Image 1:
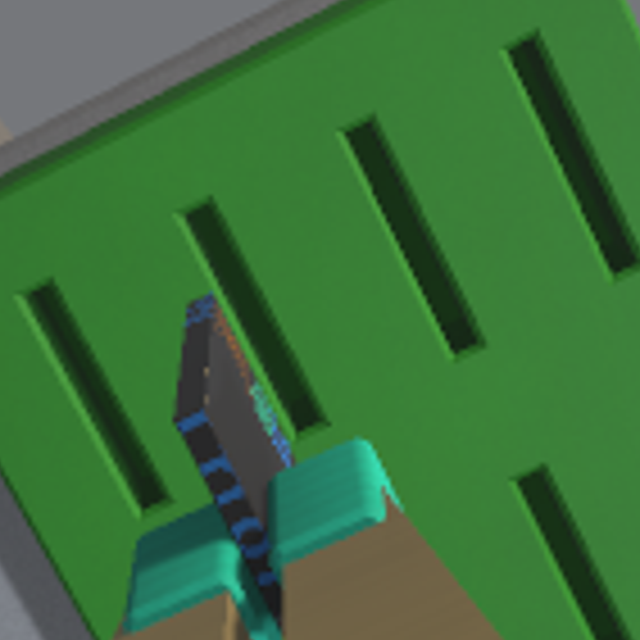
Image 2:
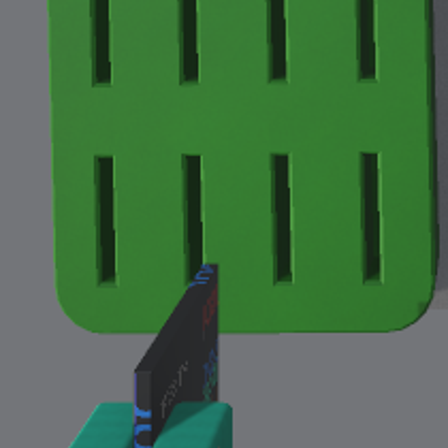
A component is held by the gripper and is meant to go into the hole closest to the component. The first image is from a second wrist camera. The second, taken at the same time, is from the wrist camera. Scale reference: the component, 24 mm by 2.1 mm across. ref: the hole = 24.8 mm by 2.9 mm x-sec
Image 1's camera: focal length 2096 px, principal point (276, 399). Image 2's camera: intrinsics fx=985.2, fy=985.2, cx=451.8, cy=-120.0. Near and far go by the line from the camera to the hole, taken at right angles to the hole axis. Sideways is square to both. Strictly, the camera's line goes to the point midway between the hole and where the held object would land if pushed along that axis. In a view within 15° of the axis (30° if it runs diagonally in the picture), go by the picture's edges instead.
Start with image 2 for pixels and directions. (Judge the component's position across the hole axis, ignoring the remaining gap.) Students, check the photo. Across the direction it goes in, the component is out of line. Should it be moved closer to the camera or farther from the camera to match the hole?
Closer
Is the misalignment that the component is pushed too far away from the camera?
Yes
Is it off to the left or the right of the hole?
right
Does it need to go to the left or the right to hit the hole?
left
